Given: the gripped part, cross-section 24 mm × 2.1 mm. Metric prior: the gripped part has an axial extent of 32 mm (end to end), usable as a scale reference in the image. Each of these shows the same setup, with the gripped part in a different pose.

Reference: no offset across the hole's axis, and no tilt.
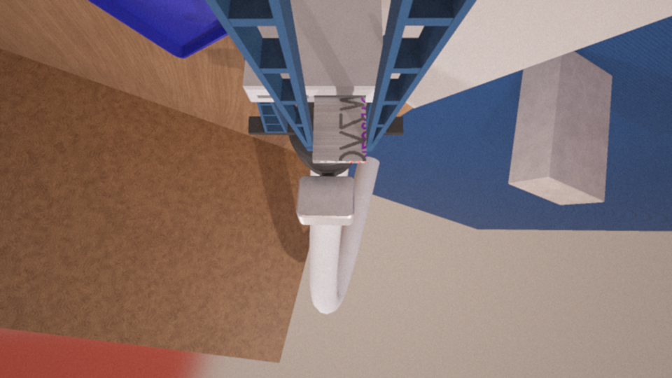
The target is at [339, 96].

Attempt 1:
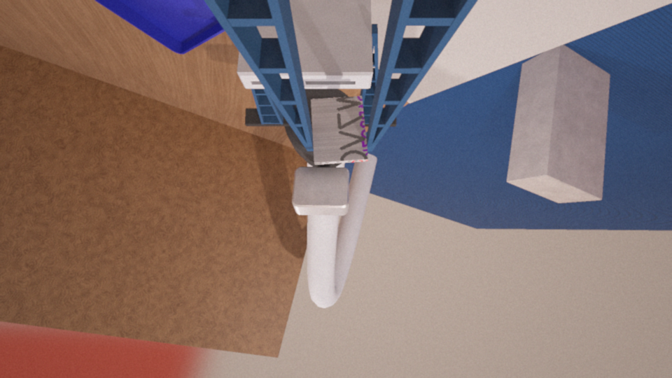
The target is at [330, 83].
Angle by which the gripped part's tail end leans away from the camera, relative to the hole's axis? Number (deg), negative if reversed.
0.1

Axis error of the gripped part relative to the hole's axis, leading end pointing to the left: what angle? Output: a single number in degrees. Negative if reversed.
4.4

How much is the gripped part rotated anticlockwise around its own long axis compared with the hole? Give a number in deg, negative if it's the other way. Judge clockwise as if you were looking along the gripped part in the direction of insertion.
0.0

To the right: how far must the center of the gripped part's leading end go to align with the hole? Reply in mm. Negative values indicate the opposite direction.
-2.9

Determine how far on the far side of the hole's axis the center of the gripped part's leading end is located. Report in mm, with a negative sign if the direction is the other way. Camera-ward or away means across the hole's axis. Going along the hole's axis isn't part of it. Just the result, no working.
-3.7

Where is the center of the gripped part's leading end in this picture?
[336, 98]

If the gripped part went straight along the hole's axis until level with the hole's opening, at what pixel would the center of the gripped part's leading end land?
[336, 78]

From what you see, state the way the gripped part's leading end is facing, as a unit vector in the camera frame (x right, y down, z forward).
[-0.07, -0.96, 0.26]

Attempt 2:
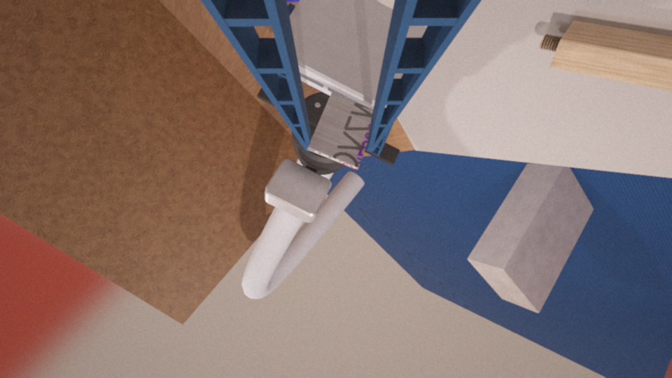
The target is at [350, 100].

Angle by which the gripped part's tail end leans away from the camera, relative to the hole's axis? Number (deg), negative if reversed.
-3.6

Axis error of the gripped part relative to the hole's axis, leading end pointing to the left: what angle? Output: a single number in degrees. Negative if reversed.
4.6

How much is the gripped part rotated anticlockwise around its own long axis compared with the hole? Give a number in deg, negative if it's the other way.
0.6

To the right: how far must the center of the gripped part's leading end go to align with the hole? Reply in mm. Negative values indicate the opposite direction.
-2.5

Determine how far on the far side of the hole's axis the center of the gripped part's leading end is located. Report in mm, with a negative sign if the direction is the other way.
-3.3

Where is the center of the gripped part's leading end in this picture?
[354, 102]

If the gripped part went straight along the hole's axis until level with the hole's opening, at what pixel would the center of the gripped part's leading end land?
[356, 99]

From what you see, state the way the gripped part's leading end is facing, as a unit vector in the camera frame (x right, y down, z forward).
[0.33, -0.88, 0.35]

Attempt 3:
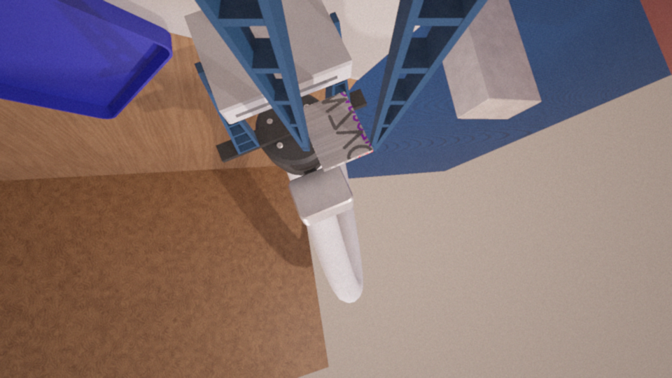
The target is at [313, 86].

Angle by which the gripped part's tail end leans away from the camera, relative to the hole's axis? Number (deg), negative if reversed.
0.1

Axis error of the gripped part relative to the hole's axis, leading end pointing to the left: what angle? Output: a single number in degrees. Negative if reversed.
0.0

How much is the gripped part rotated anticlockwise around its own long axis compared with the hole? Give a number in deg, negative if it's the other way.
0.0

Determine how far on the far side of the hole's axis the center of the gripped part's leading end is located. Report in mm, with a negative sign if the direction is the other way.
0.1

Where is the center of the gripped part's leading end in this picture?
[321, 101]

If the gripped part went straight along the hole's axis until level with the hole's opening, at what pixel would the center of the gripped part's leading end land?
[313, 86]

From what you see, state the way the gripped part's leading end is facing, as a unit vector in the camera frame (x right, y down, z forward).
[-0.40, -0.89, 0.22]

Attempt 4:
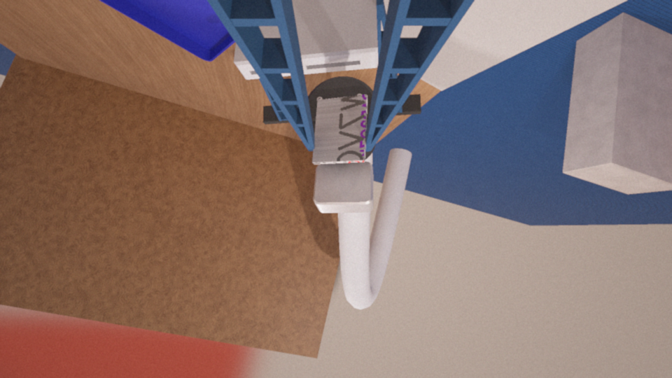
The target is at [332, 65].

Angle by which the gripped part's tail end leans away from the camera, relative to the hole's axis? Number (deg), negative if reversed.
1.2

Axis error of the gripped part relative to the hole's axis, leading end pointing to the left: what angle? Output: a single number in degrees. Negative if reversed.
-3.0

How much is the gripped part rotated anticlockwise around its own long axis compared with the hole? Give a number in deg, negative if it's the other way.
8.8

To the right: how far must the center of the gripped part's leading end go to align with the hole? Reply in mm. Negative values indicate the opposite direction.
-4.4

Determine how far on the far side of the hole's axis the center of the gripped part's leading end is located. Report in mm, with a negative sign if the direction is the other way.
9.3

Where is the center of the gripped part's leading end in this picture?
[342, 98]

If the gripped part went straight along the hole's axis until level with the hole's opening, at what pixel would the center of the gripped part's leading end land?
[342, 78]

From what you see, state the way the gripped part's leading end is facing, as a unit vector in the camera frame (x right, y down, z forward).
[0.06, -0.97, 0.24]

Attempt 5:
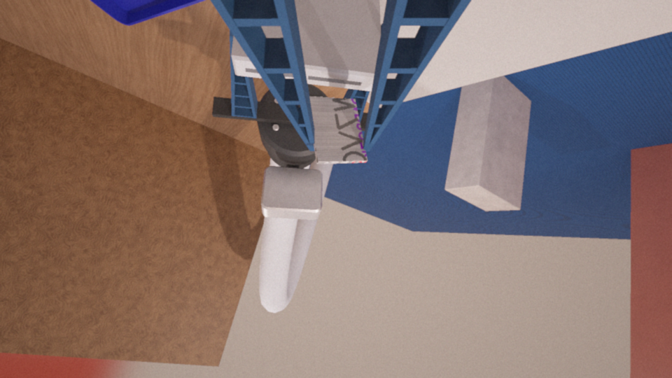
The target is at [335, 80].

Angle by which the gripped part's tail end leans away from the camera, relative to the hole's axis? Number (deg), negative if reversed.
1.6

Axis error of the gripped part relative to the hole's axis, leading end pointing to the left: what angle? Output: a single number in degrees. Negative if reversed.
10.0

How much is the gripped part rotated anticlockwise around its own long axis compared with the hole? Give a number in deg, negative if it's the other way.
-10.3

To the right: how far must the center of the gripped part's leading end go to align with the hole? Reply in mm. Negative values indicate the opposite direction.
1.7

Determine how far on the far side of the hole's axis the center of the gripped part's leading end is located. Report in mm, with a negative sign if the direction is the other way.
6.5

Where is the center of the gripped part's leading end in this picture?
[331, 98]

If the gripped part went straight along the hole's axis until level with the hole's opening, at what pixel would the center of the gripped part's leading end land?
[331, 89]

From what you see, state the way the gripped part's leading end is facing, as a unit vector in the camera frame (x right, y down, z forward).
[-0.16, -0.96, 0.23]

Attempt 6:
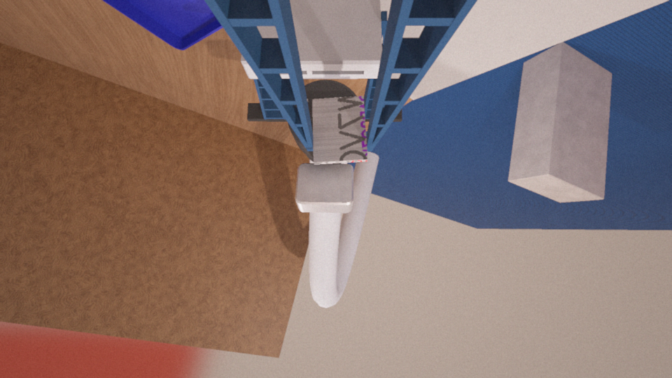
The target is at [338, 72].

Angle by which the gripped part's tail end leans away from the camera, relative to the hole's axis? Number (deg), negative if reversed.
0.0

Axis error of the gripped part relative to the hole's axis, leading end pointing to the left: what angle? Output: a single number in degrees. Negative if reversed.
2.6

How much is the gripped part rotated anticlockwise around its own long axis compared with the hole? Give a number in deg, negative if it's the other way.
3.0

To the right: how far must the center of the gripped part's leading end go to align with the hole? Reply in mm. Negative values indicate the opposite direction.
0.0

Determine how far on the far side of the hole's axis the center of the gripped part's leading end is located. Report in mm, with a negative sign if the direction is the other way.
2.8

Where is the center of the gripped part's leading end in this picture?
[337, 98]

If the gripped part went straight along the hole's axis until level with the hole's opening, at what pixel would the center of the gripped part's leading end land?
[338, 76]

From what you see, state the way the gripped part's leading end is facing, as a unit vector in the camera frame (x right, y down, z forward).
[-0.04, -0.97, 0.26]

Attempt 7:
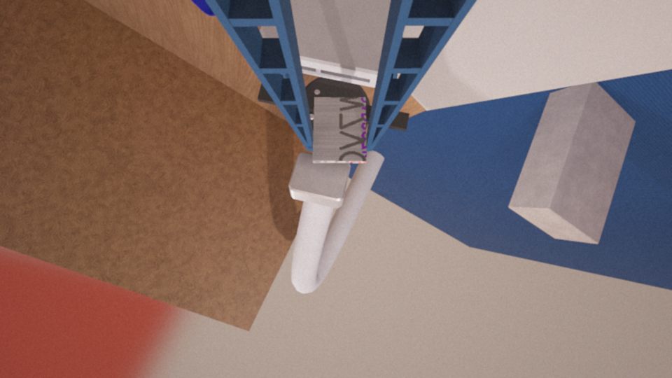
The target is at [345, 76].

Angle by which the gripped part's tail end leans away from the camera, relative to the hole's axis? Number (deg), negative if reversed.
-2.8

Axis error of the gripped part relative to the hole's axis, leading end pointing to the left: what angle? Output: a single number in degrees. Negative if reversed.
11.0

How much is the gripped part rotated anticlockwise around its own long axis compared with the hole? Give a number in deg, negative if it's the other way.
1.8

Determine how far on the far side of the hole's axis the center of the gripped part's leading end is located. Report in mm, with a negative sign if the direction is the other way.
-2.2

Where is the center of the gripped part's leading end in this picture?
[339, 98]

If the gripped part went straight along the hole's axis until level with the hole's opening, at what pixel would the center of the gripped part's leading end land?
[345, 73]

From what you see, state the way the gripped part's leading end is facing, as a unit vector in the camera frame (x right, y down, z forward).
[0.01, -0.97, 0.26]
